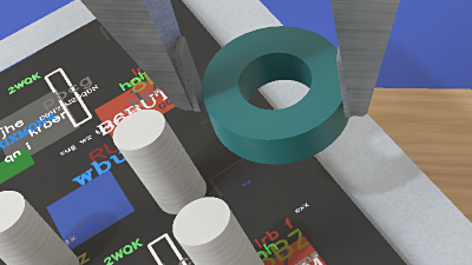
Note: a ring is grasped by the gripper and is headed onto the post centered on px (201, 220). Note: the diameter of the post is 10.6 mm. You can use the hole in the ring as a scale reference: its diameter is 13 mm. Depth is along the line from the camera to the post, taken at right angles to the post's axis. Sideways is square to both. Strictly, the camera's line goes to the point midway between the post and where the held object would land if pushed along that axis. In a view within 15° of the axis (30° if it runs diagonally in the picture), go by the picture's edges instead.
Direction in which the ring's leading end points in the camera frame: [-0.02, 0.53, 0.85]

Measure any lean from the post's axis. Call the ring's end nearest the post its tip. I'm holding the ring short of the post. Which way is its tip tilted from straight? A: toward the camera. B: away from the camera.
B

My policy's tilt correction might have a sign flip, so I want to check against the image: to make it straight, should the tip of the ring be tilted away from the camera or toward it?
The tip should be tilted toward the camera.
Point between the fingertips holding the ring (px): (274, 105)

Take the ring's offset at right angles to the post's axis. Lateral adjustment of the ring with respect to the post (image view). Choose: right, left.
Left

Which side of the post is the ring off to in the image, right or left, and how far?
Right, 22 mm
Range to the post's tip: 17.5 cm
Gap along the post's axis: 4 mm
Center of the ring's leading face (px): (282, 107)

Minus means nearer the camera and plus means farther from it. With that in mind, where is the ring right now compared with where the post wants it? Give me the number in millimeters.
+12 mm

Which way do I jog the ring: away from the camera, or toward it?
toward
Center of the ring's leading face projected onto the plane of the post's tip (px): (289, 123)
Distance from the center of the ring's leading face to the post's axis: 25 mm
